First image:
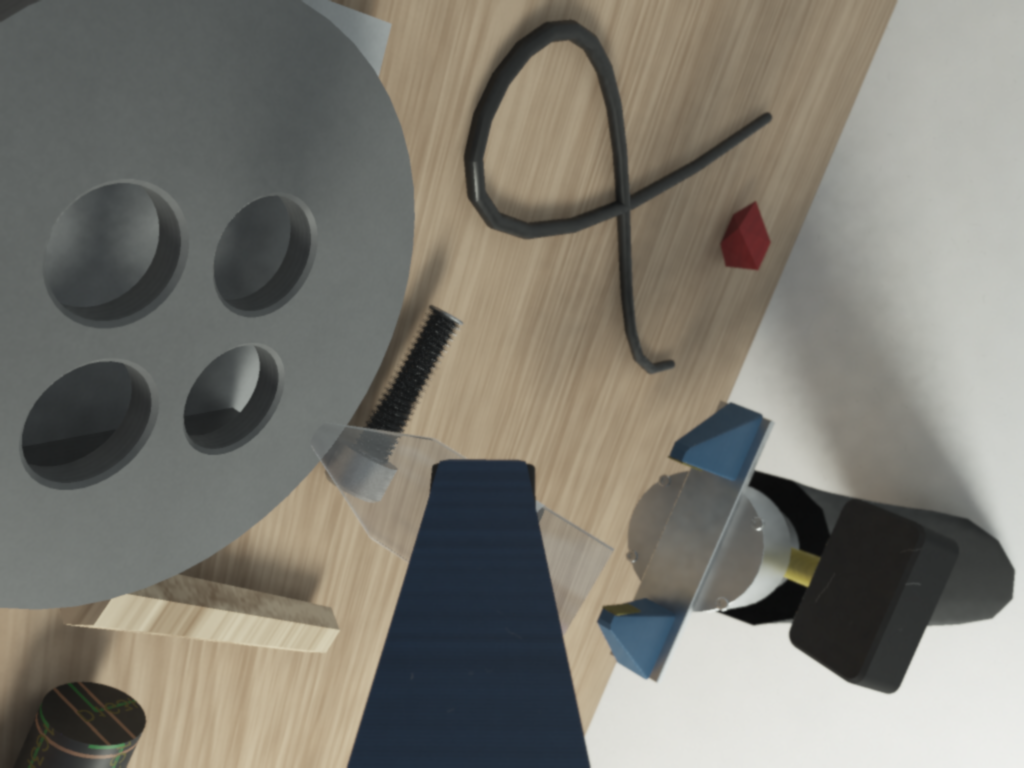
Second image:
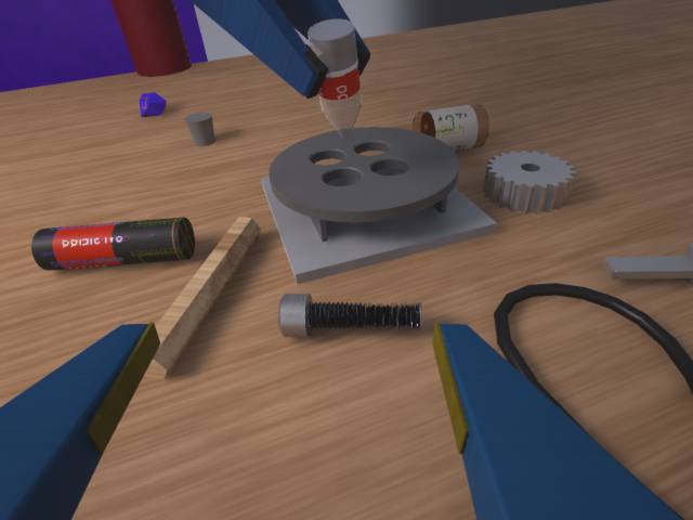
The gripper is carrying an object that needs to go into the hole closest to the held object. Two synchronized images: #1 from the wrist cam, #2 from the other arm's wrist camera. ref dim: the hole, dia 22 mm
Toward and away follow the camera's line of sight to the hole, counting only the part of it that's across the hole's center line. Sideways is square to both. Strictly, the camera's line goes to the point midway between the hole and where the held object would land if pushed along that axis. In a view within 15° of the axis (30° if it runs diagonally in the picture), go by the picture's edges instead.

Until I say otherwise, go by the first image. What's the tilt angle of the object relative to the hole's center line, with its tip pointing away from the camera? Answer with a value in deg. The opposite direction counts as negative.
-14
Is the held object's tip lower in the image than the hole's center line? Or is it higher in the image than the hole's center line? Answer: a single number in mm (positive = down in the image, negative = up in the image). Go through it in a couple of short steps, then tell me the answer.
Tip at [320, 434], hole at [236, 399]
Gap along the axis ≈ 22.3 mm
Pushed straight in, it lands at [237, 381]
Its miss has a component of 15.6 px up in the image
Scale that way ≈ 5.36 px/mm
Offset = 15.6 / 5.36 = 2.9 mm
Answer: -2.9
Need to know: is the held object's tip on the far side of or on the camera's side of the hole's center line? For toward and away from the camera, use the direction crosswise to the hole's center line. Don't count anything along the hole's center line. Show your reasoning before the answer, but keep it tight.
The first image: tip at [320, 434], hole at [236, 399]
The second image: tip at [345, 135], hole at [342, 176]
Let g be the gap along the axis, d the offset away from the first image's camera, and s the offset downward in the first image
s ≈ -2.9 mm
In the first image it looks 15.2 mm out along the axis: 0.76 g + 0.65 d + 0.01 s = 15.2
In the second image it looks 20.8 mm out along the axis: 0.89 g - 0.43 d + 0.13 s = 20.8
Solving: g = 22.4 mm, d = -2.8 mm
Answer: Camera's side
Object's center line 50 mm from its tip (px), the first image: [561, 588]
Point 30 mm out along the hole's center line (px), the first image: [348, 473]
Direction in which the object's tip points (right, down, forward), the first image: [-0.84, -0.50, 0.20]
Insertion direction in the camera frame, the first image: [-0.80, -0.43, 0.43]
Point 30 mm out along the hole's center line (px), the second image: [338, 123]
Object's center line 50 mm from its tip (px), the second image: [332, 39]
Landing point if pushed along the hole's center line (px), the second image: [348, 174]
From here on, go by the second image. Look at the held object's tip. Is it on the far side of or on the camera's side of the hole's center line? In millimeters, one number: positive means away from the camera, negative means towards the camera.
1.8
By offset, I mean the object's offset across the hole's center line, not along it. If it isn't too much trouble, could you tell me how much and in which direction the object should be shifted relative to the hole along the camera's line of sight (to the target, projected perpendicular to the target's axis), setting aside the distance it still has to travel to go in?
1.8 mm toward the camera
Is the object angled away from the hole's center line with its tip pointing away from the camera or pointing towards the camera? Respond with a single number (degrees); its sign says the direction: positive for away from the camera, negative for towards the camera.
13
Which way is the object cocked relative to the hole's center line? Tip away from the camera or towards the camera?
Away
